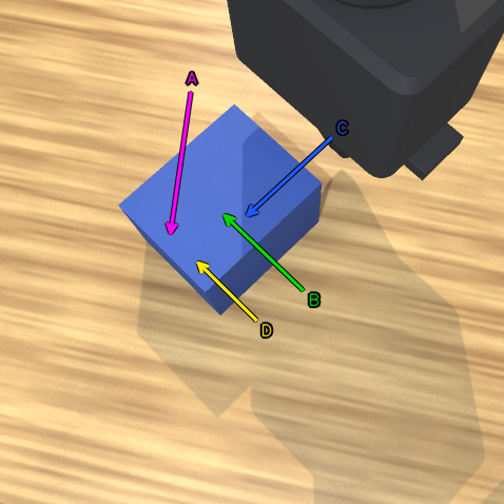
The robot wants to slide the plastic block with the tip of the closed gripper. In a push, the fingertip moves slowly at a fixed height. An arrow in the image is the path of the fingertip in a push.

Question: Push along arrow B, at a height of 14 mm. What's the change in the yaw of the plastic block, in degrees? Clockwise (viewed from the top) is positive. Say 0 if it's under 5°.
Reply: 0
